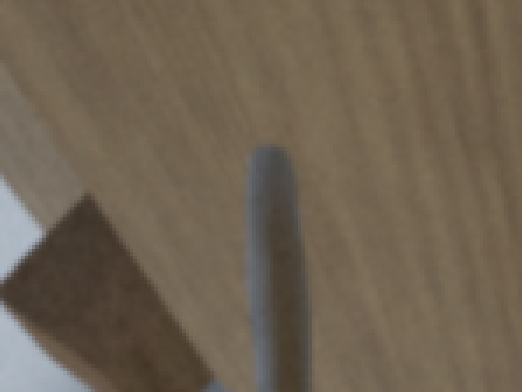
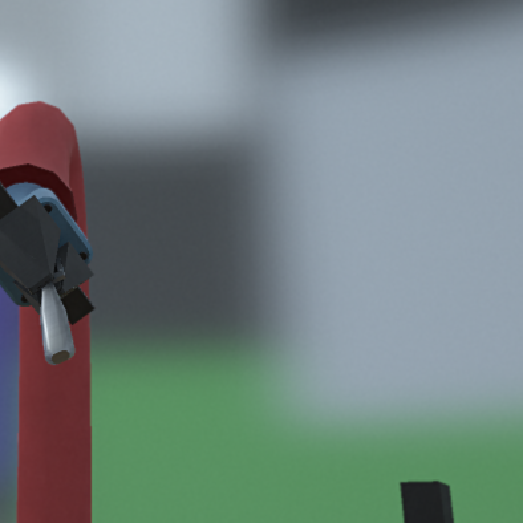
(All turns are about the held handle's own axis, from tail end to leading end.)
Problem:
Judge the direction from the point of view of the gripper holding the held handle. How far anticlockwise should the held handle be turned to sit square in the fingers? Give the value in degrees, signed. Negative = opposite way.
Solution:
-12
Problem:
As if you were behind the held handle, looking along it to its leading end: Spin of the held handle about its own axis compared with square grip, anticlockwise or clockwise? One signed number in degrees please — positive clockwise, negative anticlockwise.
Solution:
-12
